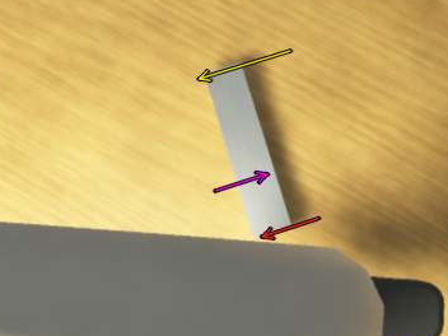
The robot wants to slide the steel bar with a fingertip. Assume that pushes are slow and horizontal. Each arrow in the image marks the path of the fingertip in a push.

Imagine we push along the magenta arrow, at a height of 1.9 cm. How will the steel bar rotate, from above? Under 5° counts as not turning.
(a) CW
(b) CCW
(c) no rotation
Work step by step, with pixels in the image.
The push goes from (215, 191) to (267, 174).
In the image, it goes mostly right.
The center of mass is at (248, 151).
The push's line passes below the center of mass.
Pushing right, below the center of mass, turns it counterclockwise.
Answer: b
